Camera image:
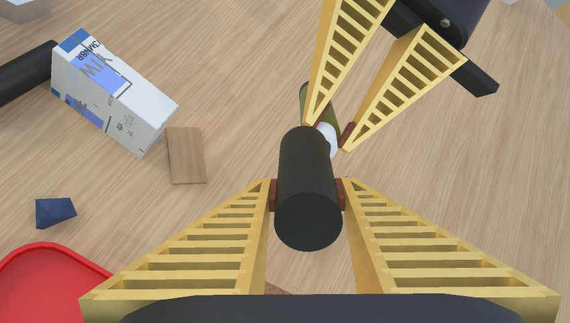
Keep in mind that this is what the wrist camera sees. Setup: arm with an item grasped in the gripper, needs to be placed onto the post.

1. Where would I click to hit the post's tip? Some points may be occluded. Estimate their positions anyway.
(324, 155)
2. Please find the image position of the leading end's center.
(303, 148)
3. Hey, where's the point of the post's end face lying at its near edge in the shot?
(323, 151)
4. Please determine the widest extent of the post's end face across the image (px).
10 px
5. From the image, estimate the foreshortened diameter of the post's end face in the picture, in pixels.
9 px
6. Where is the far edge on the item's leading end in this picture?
(306, 169)
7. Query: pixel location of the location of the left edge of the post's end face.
(319, 156)
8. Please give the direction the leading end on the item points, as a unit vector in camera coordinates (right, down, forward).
[0.02, -0.39, 0.92]
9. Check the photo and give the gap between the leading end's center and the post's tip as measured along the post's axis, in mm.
10 mm
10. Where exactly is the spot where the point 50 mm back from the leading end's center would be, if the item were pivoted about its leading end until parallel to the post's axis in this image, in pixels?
(307, 209)
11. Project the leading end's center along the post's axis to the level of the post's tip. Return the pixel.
(303, 139)
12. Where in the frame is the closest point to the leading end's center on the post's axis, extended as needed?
(326, 165)
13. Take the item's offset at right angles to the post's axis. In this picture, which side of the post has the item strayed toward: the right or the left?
It has strayed toward the left.
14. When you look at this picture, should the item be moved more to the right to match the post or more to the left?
right
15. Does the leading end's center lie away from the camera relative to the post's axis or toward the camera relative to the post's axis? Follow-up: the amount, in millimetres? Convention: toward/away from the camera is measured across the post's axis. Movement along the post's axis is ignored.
toward, 9 mm
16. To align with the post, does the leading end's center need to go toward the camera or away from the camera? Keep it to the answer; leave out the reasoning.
away
